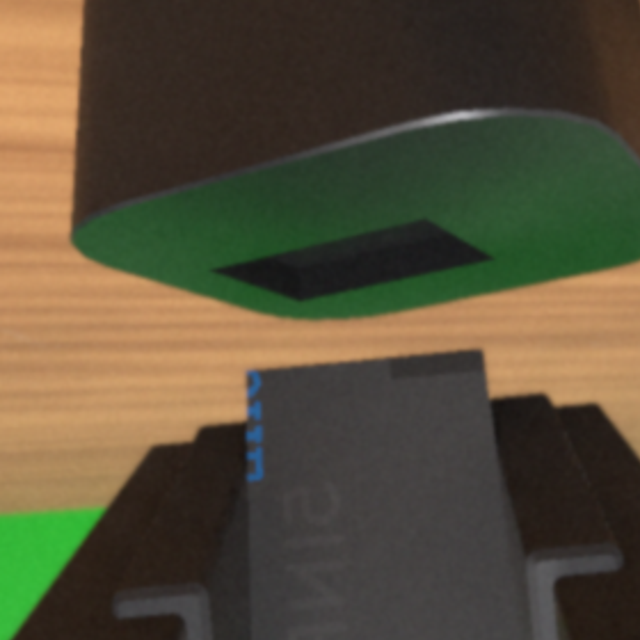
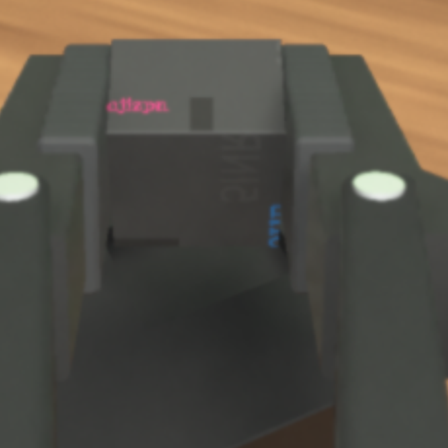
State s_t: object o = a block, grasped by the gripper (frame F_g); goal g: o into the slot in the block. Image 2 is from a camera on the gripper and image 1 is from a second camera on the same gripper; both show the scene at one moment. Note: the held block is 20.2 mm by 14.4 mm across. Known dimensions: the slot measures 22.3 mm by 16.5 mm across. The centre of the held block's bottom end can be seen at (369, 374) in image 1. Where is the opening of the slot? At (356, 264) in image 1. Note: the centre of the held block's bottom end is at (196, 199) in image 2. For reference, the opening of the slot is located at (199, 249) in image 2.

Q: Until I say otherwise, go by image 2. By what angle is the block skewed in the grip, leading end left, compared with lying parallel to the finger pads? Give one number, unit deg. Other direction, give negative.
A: 0
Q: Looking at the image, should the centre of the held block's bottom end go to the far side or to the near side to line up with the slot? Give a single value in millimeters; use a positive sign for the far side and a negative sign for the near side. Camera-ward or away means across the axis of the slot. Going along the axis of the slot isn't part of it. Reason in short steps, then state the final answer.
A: Image 2: leading end at (196, 199), slot at (199, 249)
Image 1: leading end at (369, 374), slot at (356, 264)
Let g be the gap along the axis, d the offset away from image 2's camera, and s the offset to the right in image 2
s ≈ -0.5 mm
In image 2 it looks 6.2 mm out along the axis: 0.56 g + 0.83 d = 6.2
In image 1 it looks 9.8 mm out along the axis: 0.96 g + 0.27 d + 0.01 s = 9.8
Solving: g = 10.0 mm, d = 0.7 mm
=> -0.7
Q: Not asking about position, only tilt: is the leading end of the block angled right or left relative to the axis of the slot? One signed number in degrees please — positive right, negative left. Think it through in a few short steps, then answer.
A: Leading end at (196, 199)
20 mm back along its center line: (196, 97)
If it were straight, that would be at (195, 96)
The difference has a component of 0.5 px right
At about 8.58 px/mm, that's 0.5 / 8.58 = 0.1 mm
Its rear end leans asin(0.1 / 20) = 0° that way
=> 0
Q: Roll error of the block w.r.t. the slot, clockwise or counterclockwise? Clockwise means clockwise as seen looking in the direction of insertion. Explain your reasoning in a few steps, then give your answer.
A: Across its leading end, its midline runs from (116, 199) to (275, 199)
Matched to the slot, that would run from (122, 226) to (267, 173)
So it's rolled about 24° clockwise
=> clockwise
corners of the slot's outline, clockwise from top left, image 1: (207, 270), (425, 218), (496, 259), (299, 302)
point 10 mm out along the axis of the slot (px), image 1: (364, 373)
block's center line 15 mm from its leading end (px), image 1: (383, 557)
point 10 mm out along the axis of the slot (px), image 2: (199, 204)
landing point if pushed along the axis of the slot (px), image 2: (196, 244)
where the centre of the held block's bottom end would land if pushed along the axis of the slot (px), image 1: (361, 266)
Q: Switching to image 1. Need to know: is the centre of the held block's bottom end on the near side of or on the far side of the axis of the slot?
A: far side
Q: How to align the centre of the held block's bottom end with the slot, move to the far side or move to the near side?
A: near side
